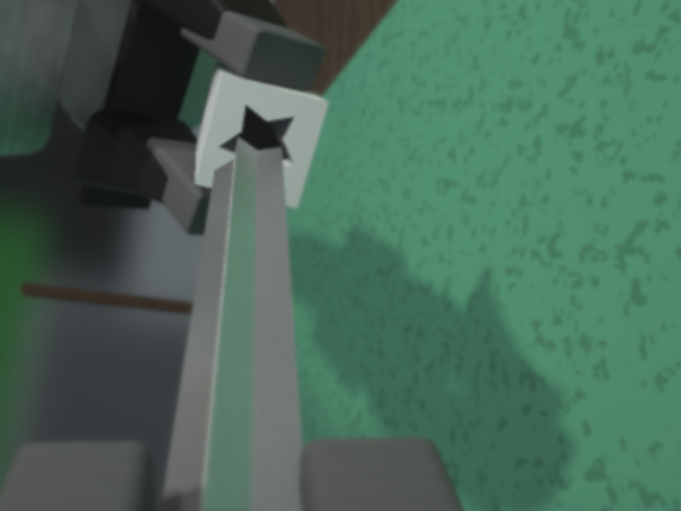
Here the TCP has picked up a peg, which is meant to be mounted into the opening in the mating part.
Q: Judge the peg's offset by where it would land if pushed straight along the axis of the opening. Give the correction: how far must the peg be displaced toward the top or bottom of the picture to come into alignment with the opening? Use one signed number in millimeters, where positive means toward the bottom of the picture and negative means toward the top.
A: -2 mm

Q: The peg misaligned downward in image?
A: Yes

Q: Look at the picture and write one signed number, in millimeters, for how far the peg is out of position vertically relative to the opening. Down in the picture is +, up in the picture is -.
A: +2 mm

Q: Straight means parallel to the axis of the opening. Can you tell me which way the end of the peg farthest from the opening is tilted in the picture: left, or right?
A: Left

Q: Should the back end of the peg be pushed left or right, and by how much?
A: Right, 5°

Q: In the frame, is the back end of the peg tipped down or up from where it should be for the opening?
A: down

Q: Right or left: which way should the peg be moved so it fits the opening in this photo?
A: right
